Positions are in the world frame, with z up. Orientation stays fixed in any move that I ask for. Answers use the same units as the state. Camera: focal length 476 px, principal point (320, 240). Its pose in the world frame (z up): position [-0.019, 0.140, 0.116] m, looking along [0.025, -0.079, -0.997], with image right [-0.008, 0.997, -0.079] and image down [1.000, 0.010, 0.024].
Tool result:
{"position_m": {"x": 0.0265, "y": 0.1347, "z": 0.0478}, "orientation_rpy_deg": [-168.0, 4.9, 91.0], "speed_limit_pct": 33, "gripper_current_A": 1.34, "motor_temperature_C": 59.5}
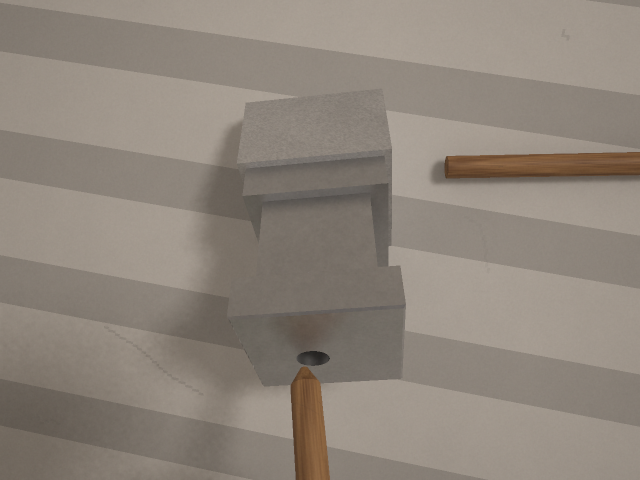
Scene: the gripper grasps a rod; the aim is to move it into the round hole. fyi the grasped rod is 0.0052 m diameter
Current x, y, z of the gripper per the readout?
{"x": 0.0265, "y": 0.1347, "z": 0.0478}
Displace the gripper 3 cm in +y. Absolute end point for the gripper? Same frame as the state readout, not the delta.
{"x": 0.0265, "y": 0.1647, "z": 0.0478}
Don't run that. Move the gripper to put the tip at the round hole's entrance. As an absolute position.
{"x": 0.0251, "y": 0.1361, "z": 0.0465}
